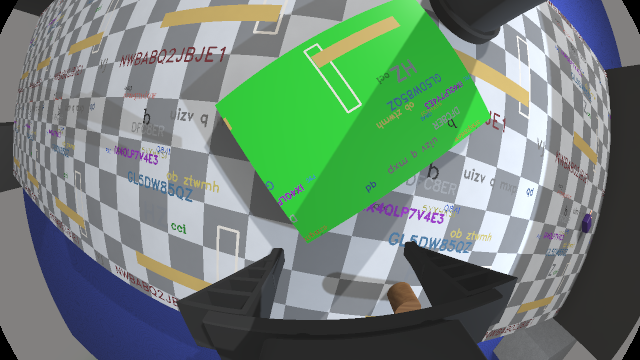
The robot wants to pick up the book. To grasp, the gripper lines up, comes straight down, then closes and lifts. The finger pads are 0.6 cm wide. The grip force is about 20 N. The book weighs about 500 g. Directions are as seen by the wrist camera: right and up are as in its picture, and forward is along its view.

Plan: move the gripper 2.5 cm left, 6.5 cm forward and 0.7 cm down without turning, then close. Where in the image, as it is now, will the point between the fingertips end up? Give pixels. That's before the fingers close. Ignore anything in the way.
(307, 236)

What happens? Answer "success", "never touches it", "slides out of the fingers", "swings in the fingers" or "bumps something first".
slides out of the fingers
